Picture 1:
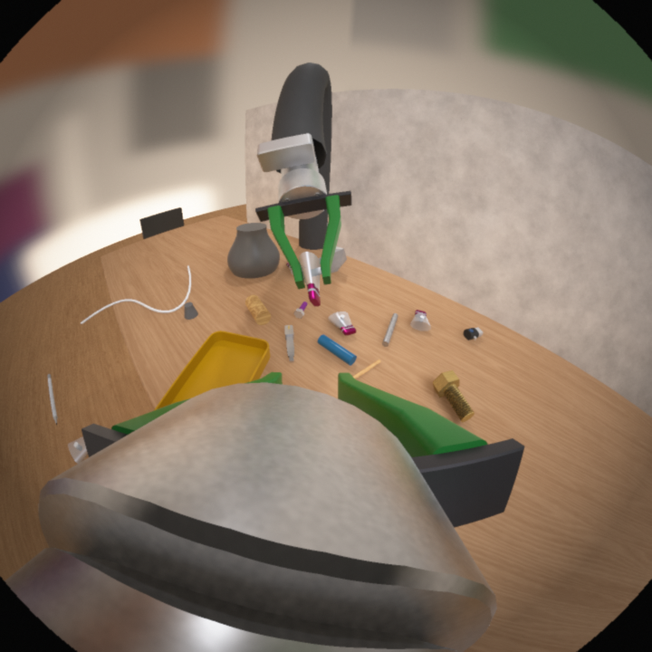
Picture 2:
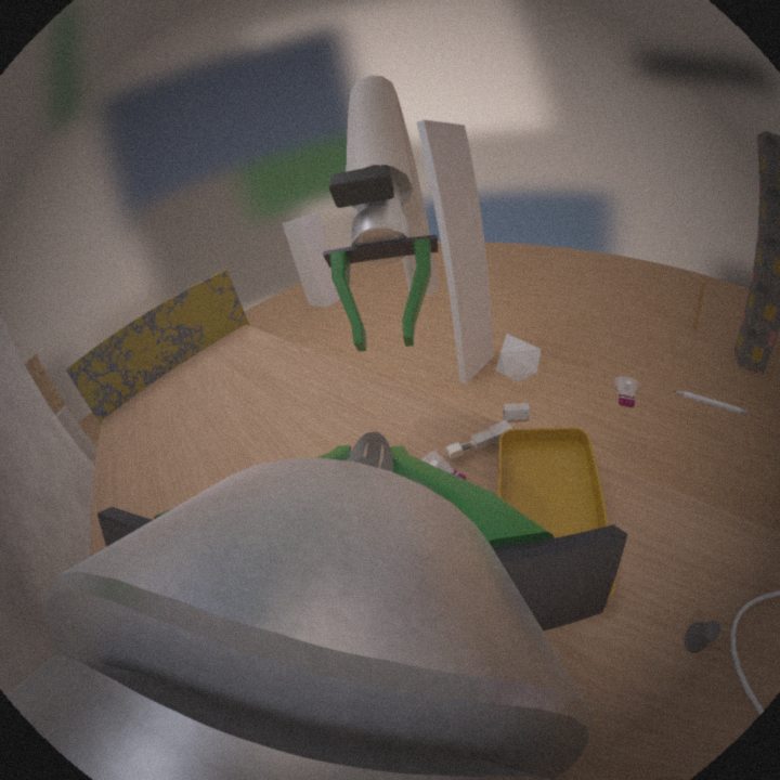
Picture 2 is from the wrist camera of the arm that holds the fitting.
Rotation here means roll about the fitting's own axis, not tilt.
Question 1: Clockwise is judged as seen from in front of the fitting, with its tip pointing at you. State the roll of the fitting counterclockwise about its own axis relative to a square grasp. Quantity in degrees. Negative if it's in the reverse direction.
+8
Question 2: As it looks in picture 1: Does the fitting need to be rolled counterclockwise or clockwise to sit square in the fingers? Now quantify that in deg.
clockwise, 8°
